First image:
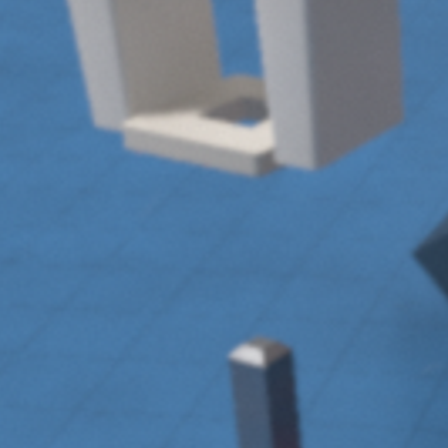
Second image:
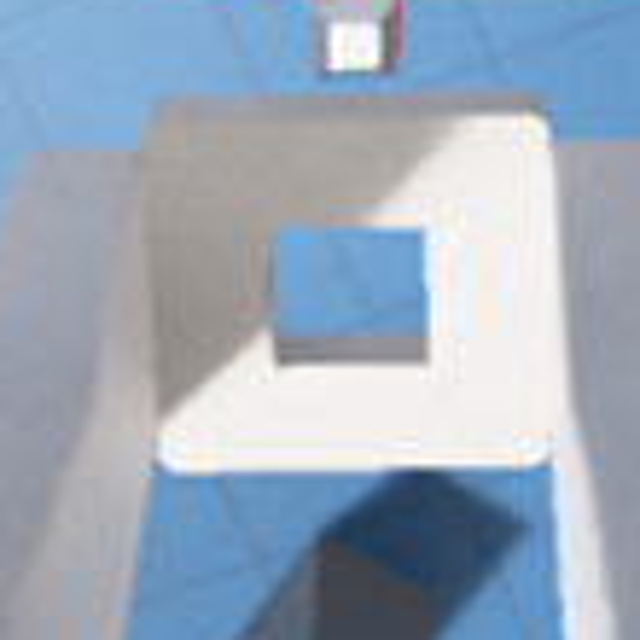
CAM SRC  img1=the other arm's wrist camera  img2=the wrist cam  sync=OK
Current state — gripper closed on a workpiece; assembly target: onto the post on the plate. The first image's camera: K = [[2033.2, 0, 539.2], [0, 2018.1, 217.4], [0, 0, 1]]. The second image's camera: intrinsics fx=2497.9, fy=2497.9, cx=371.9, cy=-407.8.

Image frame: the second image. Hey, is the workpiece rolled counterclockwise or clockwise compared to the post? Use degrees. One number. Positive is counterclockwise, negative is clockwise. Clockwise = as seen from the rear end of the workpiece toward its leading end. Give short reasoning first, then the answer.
Across its leading end, its midline runs from [155, 269] to [545, 261]
Matched to the post, that would run from [155, 269] to [545, 261]
So it's rolled about 0°
So: 0

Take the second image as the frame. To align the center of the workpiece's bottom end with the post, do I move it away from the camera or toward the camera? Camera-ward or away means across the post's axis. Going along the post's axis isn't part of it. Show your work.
The second image: leading end at [350, 265], post at [354, 47]
The first image: leading end at [248, 135], post at [259, 342]
Let g be the gap along the axis, d the offset away from the second image's camera, and s the offset to the right in the second image
s ≈ 0.8 mm
In the second image it looks 15.6 mm out along the axis: 0.46 g + 0.89 d = 15.6
In the first image it looks 33.4 mm out along the axis: 0.91 g - 0.29 d - 0.31 s = 33.4
Solving: g = 36.5 mm, d = -1.4 mm
So: Away

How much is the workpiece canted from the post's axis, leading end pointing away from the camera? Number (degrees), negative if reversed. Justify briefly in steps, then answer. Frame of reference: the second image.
If it were straight, the workpiece would be seen about 32° from end-on
It's seen about 32° from end-on
Its rear end leans 32 - 32 = 0°
So: 0
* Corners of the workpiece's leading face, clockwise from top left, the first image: [121, 148], [238, 96], [373, 122], [260, 179]
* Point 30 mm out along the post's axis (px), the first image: [242, 175]
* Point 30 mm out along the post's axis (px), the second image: [342, 233]
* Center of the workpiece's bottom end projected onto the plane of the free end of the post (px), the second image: [363, 32]
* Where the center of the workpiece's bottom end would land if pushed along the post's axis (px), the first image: [269, 340]
